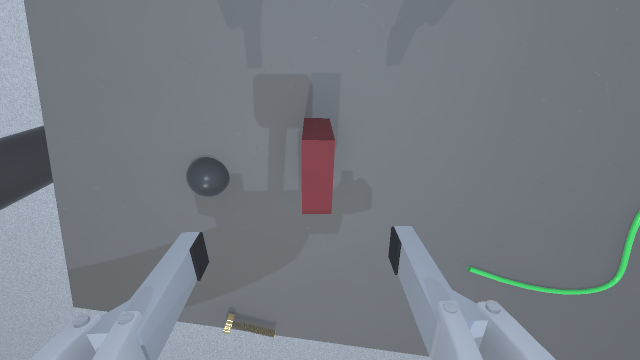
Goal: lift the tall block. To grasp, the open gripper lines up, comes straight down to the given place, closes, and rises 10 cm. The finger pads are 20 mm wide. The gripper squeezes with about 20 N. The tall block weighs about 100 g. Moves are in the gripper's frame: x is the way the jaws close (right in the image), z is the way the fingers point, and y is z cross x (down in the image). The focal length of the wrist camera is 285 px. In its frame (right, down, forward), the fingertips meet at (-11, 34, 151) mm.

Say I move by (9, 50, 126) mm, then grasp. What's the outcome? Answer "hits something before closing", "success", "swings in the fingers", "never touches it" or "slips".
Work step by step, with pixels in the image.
Open fingertips: (267, 207) and (363, 204)
Their height above the table: 28 mm
Way in: clear.
Between the pads: nothing. They close 8 mm to the side of it.
Answer: never touches it
